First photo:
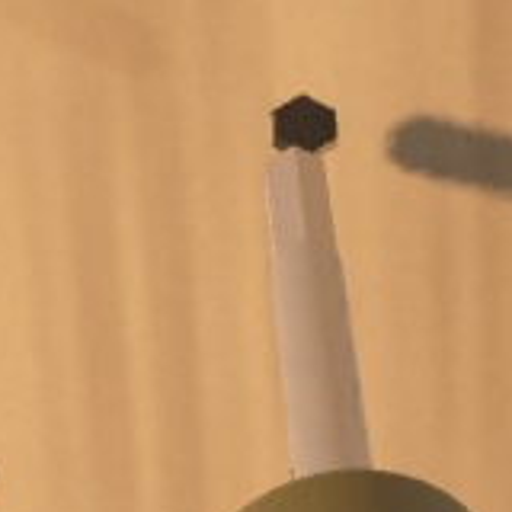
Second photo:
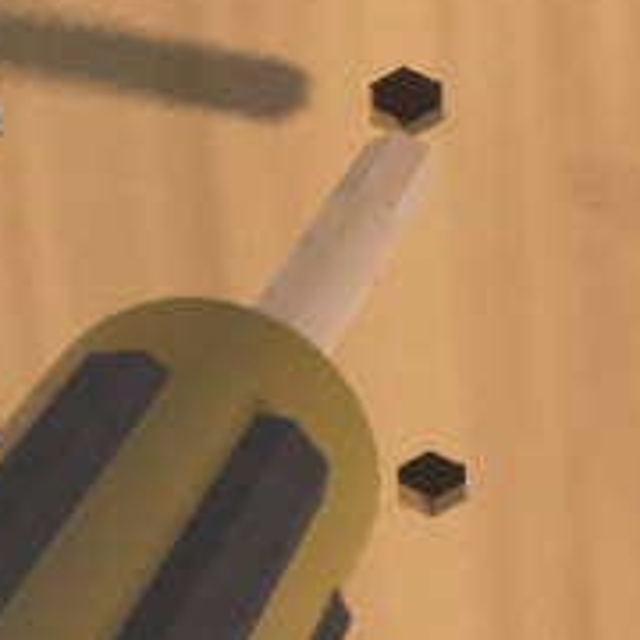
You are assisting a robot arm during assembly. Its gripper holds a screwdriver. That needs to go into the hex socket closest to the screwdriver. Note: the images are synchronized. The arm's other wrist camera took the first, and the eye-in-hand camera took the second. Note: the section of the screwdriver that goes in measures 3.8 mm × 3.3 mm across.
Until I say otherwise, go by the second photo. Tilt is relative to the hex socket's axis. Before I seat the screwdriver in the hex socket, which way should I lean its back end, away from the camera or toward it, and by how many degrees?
Away from the camera, by 9.8 degrees.

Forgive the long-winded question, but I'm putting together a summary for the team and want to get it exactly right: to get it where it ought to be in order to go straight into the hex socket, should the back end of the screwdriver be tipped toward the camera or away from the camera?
Away

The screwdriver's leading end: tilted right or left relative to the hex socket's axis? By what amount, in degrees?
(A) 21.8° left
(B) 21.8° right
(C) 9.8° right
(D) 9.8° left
C

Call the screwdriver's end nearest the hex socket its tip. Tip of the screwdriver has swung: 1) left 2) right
2

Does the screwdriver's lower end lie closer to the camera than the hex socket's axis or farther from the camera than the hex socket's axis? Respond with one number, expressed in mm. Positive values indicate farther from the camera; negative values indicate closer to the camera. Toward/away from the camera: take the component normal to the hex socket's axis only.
-0.2

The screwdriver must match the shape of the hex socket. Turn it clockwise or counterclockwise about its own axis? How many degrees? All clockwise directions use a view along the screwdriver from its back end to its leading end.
counterclockwise, 1.7°
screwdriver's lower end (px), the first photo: (294, 172)
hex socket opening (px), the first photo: (304, 129)
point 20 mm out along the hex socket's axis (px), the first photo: (271, 258)
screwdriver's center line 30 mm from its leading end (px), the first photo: (337, 502)
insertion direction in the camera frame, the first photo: [0.00, -0.43, 0.90]
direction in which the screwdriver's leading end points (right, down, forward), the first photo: [-0.14, -0.59, 0.79]
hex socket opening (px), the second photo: (405, 103)
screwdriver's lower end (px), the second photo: (399, 163)
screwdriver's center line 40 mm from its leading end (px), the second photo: (174, 512)
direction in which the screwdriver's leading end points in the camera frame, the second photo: [0.15, -0.17, 0.97]
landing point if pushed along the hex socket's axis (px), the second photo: (405, 99)
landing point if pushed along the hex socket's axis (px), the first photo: (304, 132)
